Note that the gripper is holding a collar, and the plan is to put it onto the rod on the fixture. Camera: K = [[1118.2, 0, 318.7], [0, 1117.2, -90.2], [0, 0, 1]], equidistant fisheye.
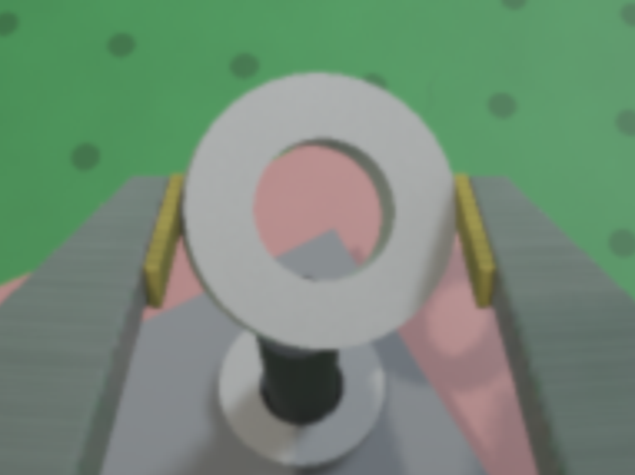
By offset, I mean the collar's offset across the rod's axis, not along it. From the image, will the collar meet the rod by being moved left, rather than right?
Yes
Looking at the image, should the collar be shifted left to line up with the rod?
Yes
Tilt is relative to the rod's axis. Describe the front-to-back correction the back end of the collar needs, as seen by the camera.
Leaning away from the camera
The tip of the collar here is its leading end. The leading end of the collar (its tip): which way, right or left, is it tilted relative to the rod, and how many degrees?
Left, 13°
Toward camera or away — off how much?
1.6 mm toward the camera.
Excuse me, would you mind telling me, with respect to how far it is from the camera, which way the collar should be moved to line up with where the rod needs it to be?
Farther from the camera
